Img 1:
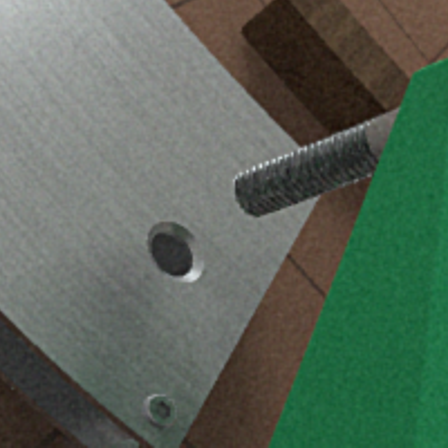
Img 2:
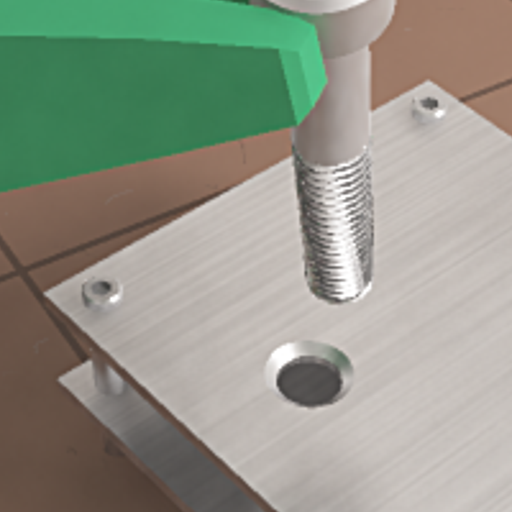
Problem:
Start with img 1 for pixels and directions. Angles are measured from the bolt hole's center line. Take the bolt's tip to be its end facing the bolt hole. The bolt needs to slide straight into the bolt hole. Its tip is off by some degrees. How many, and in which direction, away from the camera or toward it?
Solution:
10 degrees, toward the camera.
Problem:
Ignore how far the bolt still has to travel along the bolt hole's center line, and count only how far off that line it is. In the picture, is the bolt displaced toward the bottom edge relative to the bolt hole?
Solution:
No
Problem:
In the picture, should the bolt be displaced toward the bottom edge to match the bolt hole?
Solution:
Yes
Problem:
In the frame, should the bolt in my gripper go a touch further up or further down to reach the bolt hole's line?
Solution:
down
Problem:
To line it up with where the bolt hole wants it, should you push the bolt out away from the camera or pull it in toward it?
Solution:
Pull in
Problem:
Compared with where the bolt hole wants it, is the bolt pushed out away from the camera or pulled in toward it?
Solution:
Pushed out
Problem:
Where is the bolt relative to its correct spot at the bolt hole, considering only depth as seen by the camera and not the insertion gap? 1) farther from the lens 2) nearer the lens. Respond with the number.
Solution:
1
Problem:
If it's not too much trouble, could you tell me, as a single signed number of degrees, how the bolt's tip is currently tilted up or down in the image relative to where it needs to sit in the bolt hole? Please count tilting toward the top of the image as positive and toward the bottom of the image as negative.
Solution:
+11°
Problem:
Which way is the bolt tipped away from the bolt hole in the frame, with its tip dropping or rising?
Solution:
rising
